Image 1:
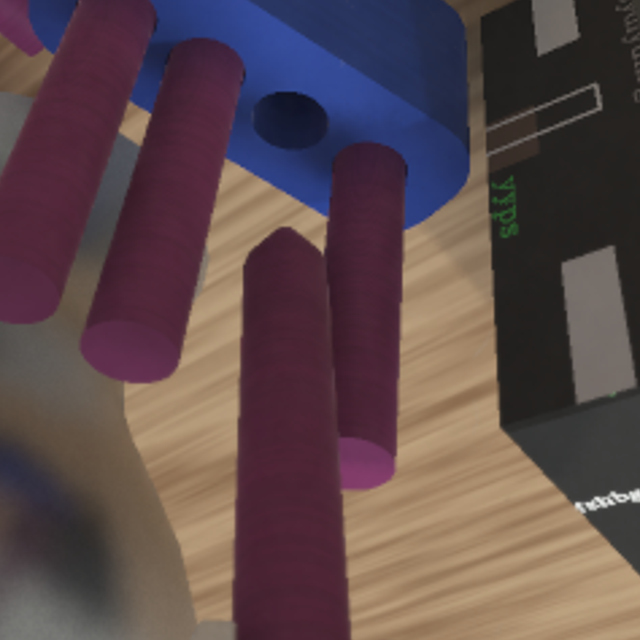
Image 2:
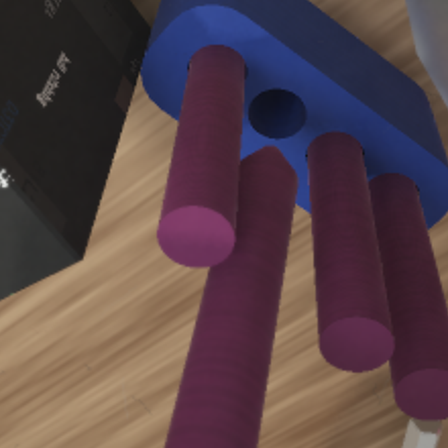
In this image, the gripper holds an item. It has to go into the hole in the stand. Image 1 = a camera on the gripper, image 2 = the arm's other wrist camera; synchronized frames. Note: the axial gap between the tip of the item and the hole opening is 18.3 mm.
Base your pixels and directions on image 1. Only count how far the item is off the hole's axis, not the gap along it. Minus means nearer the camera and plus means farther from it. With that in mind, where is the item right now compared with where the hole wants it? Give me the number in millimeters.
+3.5 mm
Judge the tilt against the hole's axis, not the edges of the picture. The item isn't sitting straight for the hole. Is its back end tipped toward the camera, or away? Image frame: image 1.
Toward
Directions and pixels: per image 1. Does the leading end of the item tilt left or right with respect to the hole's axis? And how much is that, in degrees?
Left, 6.1°
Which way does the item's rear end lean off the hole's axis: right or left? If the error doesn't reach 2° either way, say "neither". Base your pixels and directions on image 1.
Right
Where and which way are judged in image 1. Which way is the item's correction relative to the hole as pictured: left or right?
Left
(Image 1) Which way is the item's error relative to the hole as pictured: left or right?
Right
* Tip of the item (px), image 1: x=284, y=236
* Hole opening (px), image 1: x=289, y=121
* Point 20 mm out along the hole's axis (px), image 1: x=272, y=226
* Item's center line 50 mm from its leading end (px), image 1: x=290, y=596
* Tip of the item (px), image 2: x=270, y=152
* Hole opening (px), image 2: x=277, y=114
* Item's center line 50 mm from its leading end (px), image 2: x=213, y=433
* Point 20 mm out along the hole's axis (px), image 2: x=277, y=177
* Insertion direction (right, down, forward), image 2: [0.09, -0.42, 0.90]
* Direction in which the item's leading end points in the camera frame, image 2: [0.21, -0.53, 0.82]
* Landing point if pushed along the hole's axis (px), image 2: x=271, y=97
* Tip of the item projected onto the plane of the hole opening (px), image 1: x=299, y=140
